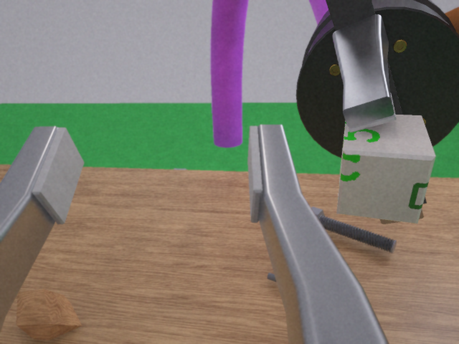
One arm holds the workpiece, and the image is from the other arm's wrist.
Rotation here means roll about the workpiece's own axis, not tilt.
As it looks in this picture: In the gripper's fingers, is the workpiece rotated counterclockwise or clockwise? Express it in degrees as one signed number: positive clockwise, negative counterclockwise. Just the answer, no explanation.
22

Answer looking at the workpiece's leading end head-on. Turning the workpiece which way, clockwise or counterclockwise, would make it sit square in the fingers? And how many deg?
22° counterclockwise

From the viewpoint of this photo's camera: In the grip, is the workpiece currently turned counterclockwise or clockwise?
Clockwise

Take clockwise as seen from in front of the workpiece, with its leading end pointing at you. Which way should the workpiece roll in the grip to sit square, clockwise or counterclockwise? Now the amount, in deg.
22° counterclockwise
